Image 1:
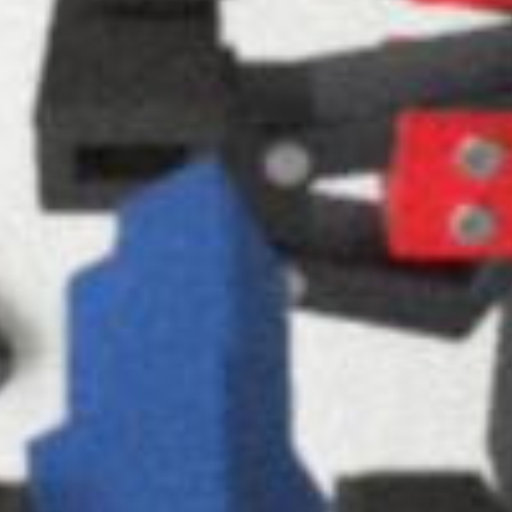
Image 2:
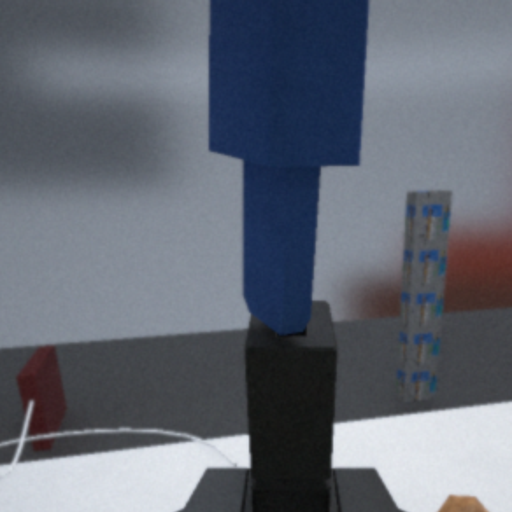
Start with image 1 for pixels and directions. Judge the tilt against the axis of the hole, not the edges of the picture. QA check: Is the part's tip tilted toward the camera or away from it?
The tip is tilted 3° away from the camera.

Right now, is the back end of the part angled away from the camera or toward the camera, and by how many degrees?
Toward the camera, 3 degrees

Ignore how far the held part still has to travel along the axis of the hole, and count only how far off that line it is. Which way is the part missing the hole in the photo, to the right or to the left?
It's missing it to the right.

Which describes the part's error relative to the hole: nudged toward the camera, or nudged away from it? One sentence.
It's nudged away from the camera.

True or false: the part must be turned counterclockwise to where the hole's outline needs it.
False

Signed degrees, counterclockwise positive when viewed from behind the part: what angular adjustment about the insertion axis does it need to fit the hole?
-30

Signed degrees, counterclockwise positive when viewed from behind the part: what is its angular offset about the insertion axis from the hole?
+30
